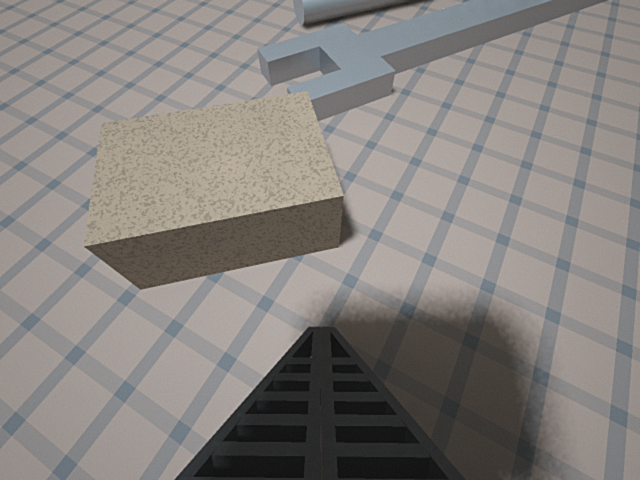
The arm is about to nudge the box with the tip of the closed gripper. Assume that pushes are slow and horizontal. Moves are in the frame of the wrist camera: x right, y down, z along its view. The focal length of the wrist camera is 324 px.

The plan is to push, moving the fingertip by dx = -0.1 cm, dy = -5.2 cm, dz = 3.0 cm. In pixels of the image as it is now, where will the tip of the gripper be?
(317, 167)

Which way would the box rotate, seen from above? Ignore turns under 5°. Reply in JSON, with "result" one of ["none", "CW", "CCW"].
{"result": "CCW"}
